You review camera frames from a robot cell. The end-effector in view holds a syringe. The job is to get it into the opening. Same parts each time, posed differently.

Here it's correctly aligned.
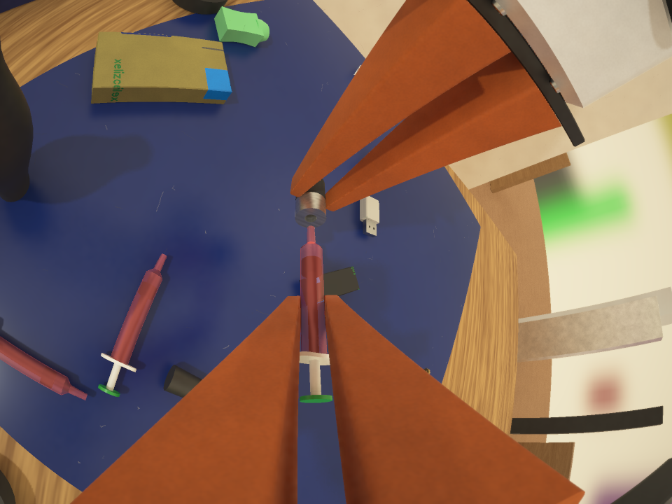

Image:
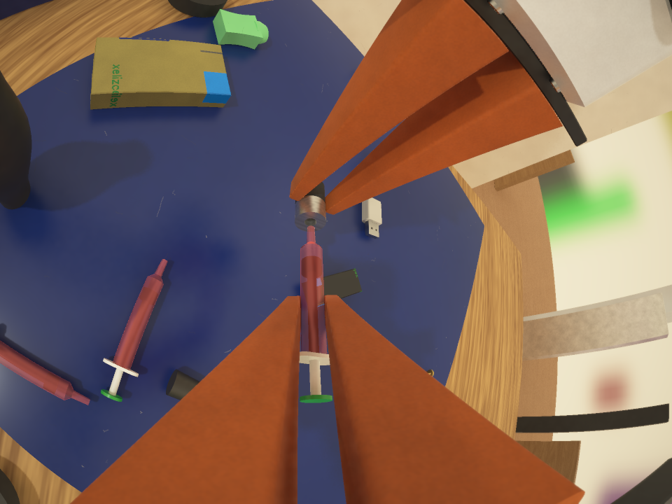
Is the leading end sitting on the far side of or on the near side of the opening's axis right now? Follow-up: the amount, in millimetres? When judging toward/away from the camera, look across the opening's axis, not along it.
0.4 mm to the near side
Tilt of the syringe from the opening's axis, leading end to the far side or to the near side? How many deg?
0.0 deg
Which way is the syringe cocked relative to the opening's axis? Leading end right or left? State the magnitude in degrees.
0.0 deg
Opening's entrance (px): (310, 222)
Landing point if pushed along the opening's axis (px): (310, 221)
